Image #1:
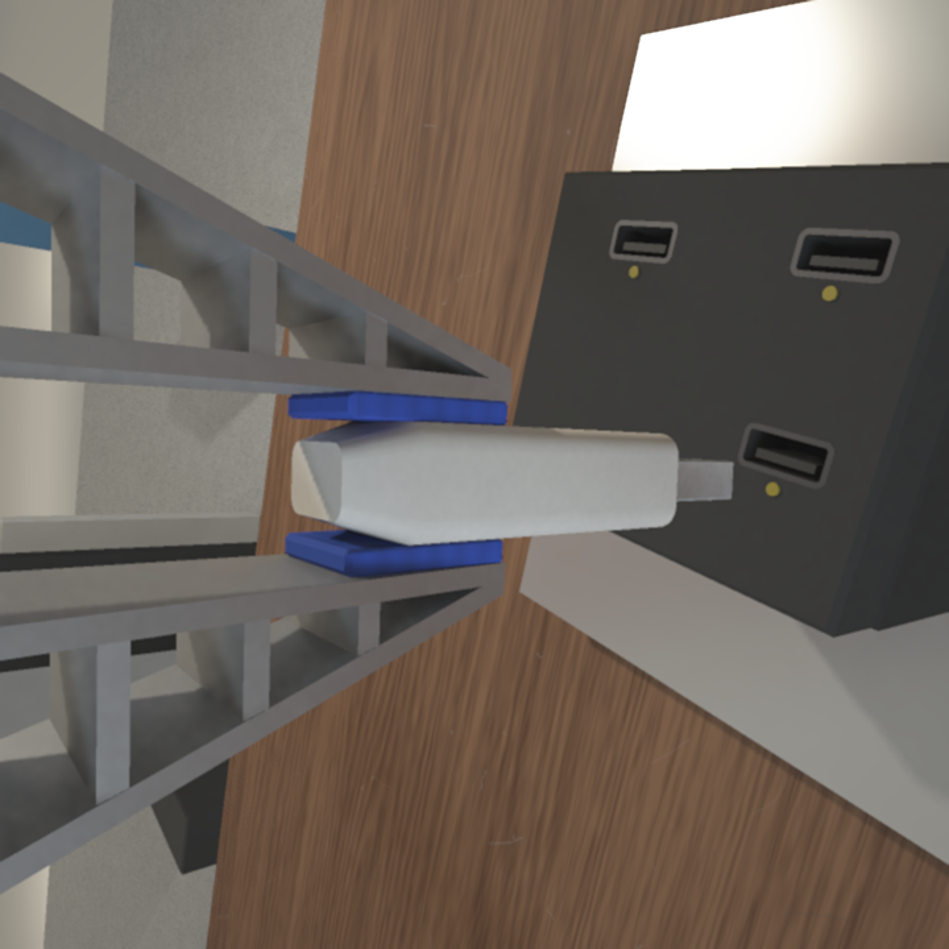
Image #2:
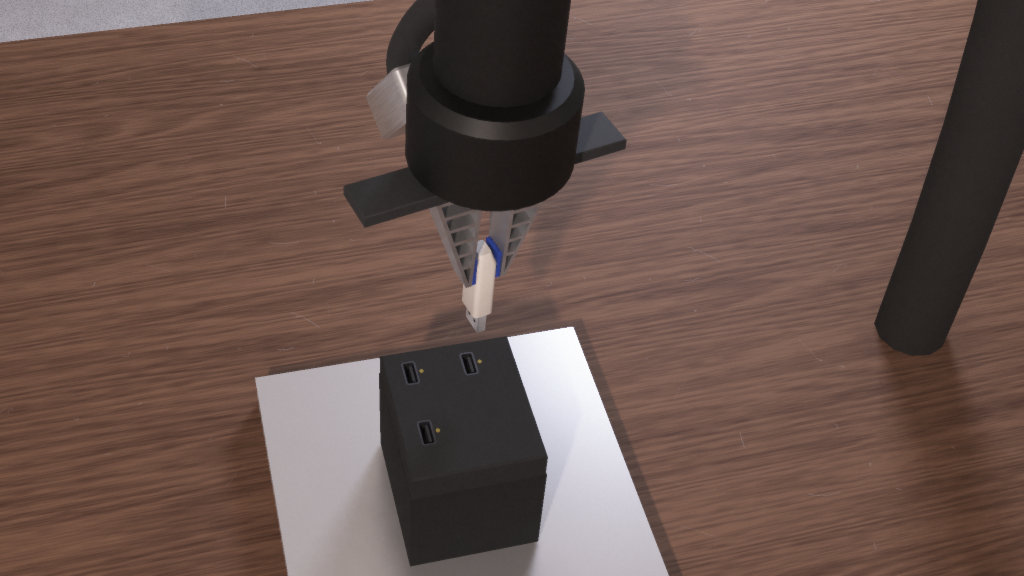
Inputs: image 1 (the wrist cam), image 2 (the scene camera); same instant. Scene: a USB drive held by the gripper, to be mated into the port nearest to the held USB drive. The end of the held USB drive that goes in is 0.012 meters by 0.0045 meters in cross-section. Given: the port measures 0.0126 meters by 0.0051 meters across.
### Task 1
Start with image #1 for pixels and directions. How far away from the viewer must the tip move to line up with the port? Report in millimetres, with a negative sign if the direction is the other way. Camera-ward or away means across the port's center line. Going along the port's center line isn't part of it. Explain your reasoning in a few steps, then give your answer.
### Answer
Image #1: tip at (690, 477), port at (783, 454)
Image #2: tip at (475, 323), port at (468, 363)
Let g be the gap along the axis, d the offset away from image #1's camera, and s the offset downward in image #1
s ≈ 3.5 mm
In image #1 it looks 10.5 mm out along the axis: 0.48 g + 0.88 d - 0.03 s = 10.5
In image #2 it looks 19.2 mm out along the axis: 0.64 g - 0.67 d + 0.38 s = 19.2
Solving: g = 25.8 mm, d = -2.0 mm
Final answer: 2.0
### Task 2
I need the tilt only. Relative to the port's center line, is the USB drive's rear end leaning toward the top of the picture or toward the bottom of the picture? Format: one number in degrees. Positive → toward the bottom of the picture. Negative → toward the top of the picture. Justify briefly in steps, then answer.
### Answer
Tip at (690, 477)
50 mm back along its center line: (323, 479)
If it were straight, that would be at (325, 470)
The difference has a component of 9.8 px toward the bottom of the picture
At about 12.16 px/mm, that's 9.8 / 12.16 = 0.8 mm
Its rear end leans asin(0.8 / 50) = 1° that way, so its tip points toward the top of the picture
Final answer: 1
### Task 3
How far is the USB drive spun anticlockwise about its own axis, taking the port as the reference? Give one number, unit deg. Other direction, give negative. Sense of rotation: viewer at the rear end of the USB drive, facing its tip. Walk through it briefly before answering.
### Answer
Across its tip, its midline runs from (689, 495) to (691, 459)
Matched to the port, that would run from (686, 494) to (694, 459)
So it's rolled about 13° anticlockwise
Final answer: 13
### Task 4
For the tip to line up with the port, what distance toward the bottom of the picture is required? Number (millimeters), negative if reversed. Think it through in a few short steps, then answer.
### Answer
Tip at (690, 477), port at (783, 454)
Gap along the axis ≈ 25.7 mm
Pushed straight in, it lands at (796, 479)
Its miss has a component of 24.0 px toward the bottom of the picture
Scale that way ≈ 6.81 px/mm
Offset = 24.0 / 6.81 = 3.5 mm
Final answer: -3.5
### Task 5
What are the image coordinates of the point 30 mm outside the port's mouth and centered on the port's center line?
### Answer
(656, 447)
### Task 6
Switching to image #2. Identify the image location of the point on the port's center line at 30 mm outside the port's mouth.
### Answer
(471, 322)
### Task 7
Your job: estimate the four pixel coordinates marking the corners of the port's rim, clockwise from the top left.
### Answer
(460, 354), (471, 353), (477, 372), (466, 374)
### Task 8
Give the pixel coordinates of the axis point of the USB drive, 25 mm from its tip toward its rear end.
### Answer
(478, 287)
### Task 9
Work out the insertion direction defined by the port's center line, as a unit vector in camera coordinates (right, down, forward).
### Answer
[-0.06, 0.68, 0.73]
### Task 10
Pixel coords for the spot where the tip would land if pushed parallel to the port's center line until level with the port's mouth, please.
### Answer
(473, 358)
